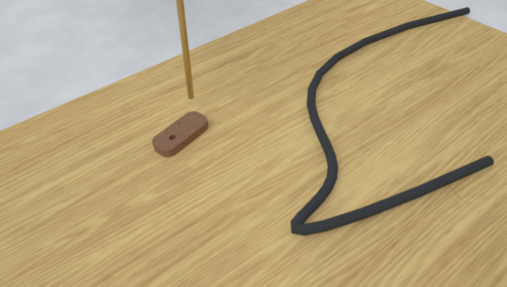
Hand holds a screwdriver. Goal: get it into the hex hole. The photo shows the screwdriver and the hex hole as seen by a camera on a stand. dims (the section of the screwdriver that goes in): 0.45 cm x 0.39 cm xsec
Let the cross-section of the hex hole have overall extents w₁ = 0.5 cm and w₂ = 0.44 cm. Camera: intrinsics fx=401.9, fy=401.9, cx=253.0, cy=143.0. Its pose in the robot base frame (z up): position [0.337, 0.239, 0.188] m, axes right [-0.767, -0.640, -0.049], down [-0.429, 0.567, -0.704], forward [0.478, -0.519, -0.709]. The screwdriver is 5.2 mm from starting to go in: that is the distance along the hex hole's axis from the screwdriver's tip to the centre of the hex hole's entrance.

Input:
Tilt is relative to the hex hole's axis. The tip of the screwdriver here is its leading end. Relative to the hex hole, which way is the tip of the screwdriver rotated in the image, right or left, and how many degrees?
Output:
Left, 4 degrees
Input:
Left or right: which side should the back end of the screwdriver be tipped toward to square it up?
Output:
Left
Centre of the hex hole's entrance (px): [172, 137]
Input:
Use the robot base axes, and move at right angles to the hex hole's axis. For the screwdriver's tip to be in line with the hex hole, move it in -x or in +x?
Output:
-x
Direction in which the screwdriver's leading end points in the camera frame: [-0.01, 0.72, 0.70]
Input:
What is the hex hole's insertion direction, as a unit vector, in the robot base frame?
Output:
[0.00, 0.00, -1.00]
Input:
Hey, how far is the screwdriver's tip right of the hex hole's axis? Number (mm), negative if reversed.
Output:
+18
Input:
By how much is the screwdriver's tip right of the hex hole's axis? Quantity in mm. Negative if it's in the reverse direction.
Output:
+18
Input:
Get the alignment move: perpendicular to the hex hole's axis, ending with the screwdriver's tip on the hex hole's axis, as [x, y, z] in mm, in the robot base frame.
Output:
[-14.7, 32.2, 0.0]
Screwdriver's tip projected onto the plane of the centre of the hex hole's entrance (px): [192, 103]
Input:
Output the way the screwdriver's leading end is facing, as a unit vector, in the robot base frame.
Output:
[0.04, 0.05, -1.00]
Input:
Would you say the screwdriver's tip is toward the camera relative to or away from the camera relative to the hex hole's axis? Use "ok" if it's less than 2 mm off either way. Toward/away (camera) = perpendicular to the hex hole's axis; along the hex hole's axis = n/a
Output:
Away
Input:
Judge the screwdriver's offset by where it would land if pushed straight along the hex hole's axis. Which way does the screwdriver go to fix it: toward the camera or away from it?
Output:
Toward the camera, 30 mm.
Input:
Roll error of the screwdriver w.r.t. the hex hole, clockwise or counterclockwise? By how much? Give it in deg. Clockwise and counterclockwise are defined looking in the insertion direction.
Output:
Can't tell exactly from this view: somewhere between 22° clockwise and 29° counterclockwise. A closer look or another angle would help.
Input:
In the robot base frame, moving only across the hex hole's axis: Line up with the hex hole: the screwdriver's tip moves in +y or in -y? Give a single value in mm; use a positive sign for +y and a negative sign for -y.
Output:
+32
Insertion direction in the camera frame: [0.05, 0.70, 0.71]
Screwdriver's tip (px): [191, 97]
